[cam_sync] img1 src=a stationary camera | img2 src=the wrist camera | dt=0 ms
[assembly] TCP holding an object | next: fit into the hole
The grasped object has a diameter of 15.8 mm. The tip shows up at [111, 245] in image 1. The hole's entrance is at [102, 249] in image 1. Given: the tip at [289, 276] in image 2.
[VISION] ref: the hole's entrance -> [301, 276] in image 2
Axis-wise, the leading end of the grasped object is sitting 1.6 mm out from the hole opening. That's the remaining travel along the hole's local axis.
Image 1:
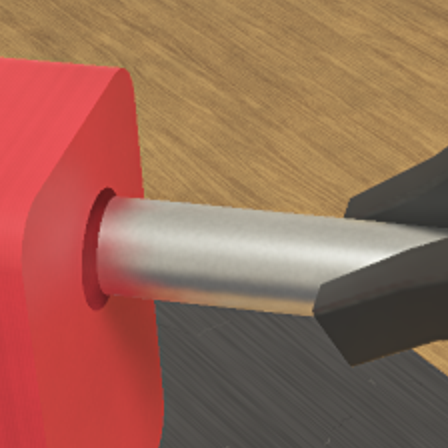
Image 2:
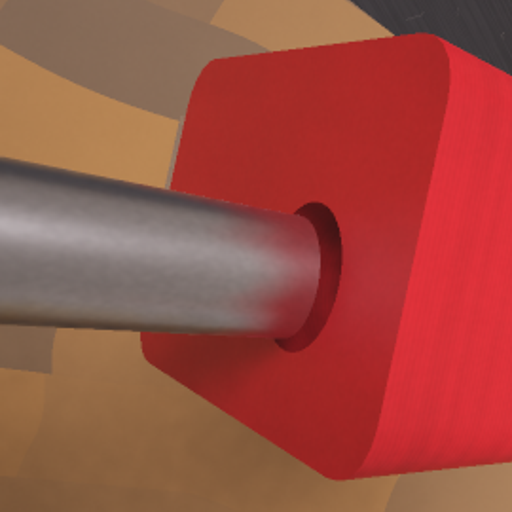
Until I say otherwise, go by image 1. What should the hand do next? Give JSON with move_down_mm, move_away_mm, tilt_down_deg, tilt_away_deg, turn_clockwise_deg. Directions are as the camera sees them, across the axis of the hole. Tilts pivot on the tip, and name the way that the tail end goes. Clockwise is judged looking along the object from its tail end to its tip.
{"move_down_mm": 0.8, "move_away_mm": 0.2, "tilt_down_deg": 0, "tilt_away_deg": -2, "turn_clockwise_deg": 0}
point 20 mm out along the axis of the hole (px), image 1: [223, 262]
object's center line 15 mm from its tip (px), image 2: [125, 256]
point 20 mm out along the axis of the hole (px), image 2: [78, 243]
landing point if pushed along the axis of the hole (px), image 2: [303, 279]
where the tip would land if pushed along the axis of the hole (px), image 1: [102, 244]
